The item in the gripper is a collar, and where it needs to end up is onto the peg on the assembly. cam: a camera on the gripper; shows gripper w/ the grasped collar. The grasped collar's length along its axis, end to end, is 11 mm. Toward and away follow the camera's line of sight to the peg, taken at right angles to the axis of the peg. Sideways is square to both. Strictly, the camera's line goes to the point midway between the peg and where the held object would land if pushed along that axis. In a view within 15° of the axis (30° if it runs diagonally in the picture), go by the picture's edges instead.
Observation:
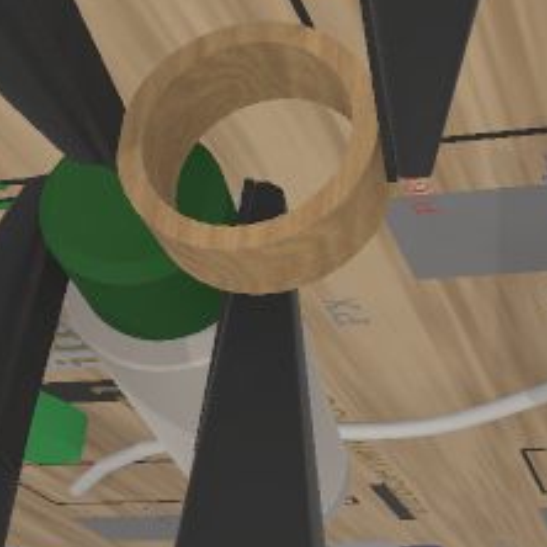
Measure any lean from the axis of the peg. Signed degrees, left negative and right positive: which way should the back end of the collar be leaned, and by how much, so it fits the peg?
+6.4°
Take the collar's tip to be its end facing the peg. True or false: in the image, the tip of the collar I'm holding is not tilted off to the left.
True
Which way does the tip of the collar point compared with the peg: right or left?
Right
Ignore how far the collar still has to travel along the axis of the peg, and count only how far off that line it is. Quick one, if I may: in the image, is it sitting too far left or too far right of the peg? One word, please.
right
